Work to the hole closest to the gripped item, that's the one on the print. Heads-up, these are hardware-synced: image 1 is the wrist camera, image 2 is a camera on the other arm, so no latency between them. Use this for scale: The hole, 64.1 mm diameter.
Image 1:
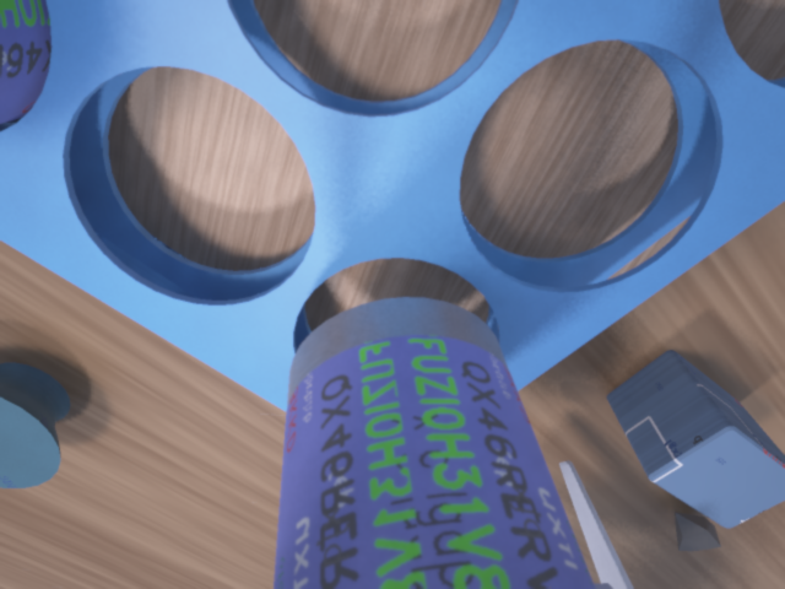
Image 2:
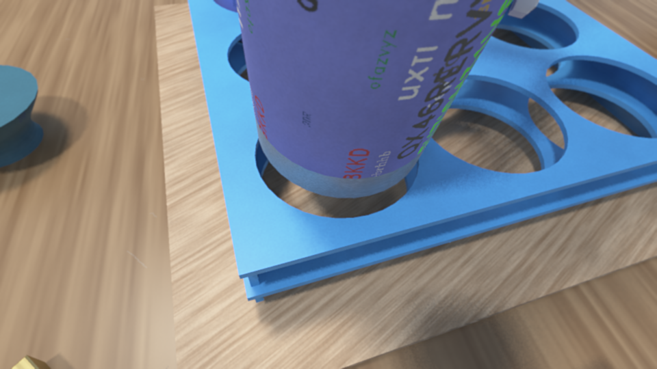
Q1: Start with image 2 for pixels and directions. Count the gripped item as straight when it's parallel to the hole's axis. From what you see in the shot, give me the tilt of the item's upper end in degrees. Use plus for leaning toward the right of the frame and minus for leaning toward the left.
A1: 3°
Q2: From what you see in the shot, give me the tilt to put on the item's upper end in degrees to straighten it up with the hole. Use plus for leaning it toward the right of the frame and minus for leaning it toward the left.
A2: -3°
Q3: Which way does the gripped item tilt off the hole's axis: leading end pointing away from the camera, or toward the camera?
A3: Away
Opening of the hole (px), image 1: [396, 349]
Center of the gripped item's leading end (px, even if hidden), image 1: [396, 373]
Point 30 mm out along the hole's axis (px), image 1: [395, 421]
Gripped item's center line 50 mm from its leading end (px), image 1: [424, 556]
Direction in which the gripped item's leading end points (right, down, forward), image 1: [-0.11, -0.63, 0.77]
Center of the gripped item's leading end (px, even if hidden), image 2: [340, 126]
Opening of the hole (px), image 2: [337, 149]
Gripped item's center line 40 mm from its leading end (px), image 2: [357, 35]
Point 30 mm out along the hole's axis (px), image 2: [343, 85]
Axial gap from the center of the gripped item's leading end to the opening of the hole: 11.9 mm
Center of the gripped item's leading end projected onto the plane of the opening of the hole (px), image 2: [338, 148]
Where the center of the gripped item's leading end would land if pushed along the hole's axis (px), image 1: [396, 347]
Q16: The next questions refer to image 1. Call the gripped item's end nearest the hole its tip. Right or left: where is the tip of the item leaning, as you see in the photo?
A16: left
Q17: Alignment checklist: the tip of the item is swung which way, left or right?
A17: left
